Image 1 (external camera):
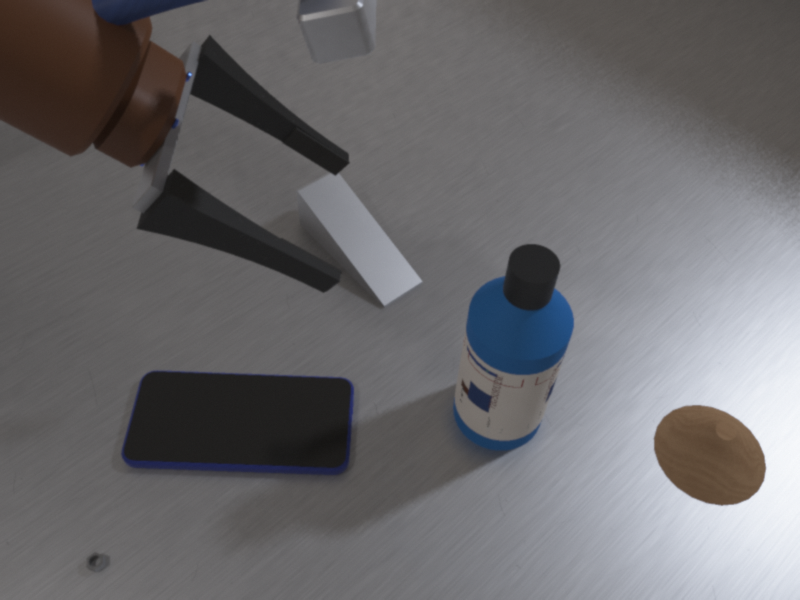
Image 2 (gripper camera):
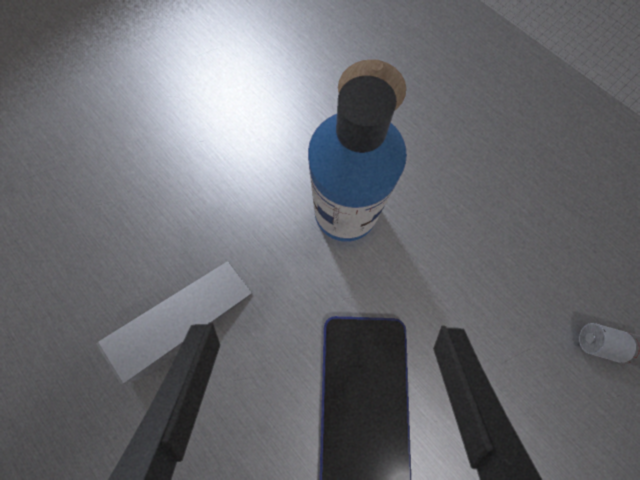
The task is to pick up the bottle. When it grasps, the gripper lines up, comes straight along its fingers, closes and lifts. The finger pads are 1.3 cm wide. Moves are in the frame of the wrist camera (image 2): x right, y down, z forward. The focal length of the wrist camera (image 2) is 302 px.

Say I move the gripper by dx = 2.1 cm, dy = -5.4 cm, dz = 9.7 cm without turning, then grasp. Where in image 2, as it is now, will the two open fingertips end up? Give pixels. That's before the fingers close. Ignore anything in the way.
[296, 210] and [413, 211]

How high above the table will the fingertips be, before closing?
8.8 cm

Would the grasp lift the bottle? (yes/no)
no

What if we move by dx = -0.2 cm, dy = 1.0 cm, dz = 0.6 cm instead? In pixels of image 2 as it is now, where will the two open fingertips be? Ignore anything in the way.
[216, 354] and [425, 357]

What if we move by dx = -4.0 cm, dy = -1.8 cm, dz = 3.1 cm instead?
[154, 274] and [323, 275]

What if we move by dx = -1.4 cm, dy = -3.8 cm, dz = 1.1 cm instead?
[191, 230] and [389, 232]

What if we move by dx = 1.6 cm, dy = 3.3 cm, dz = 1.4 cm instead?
[268, 402] and [462, 406]

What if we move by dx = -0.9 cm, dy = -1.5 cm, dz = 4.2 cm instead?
[227, 278] and [385, 279]

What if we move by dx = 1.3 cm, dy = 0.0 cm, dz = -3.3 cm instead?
[224, 374] and [541, 380]

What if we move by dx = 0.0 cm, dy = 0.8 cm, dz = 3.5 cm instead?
[242, 327] and [408, 329]
